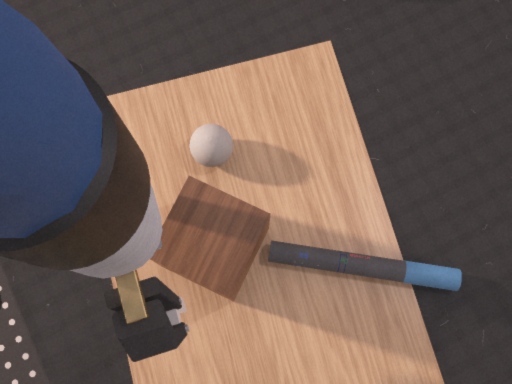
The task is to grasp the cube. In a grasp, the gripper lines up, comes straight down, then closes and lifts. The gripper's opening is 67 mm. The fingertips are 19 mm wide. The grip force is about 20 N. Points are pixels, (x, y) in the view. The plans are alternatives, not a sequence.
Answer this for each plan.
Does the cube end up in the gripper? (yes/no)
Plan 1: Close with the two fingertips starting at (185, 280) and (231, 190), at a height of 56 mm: yes
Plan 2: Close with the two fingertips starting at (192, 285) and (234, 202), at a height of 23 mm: yes
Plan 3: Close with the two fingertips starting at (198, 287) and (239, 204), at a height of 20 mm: yes
